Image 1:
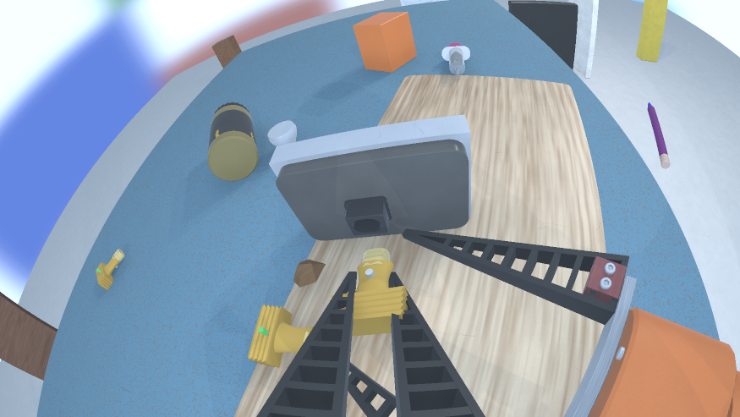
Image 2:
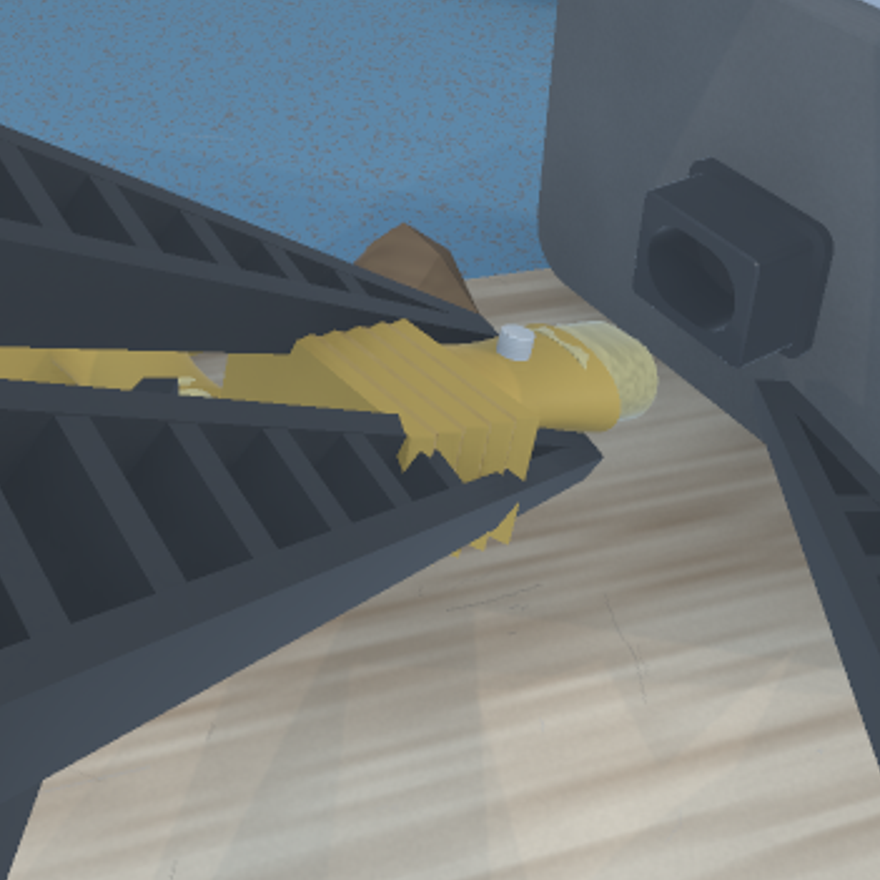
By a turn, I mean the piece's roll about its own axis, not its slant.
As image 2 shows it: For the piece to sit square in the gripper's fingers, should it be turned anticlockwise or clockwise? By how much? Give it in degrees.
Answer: Clockwise, 19°
